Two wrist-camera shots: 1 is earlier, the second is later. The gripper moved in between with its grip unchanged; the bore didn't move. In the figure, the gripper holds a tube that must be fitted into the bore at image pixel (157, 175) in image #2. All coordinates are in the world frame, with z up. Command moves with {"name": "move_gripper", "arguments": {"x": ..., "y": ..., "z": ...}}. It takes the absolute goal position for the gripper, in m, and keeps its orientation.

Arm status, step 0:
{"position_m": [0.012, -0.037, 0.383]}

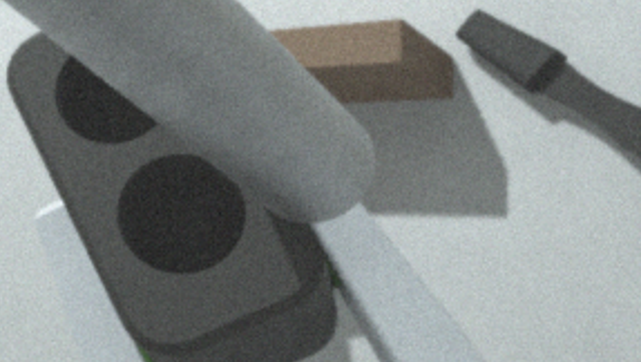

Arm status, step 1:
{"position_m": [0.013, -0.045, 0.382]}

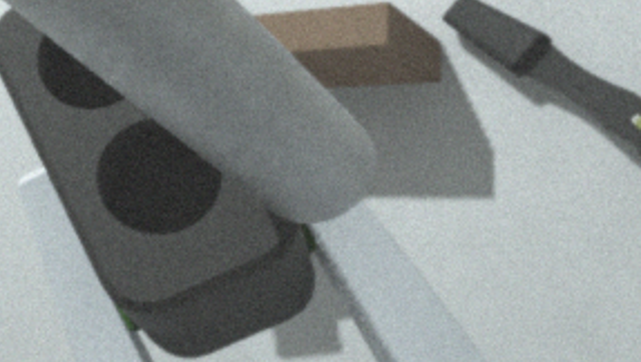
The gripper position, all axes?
[0.013, -0.045, 0.382]
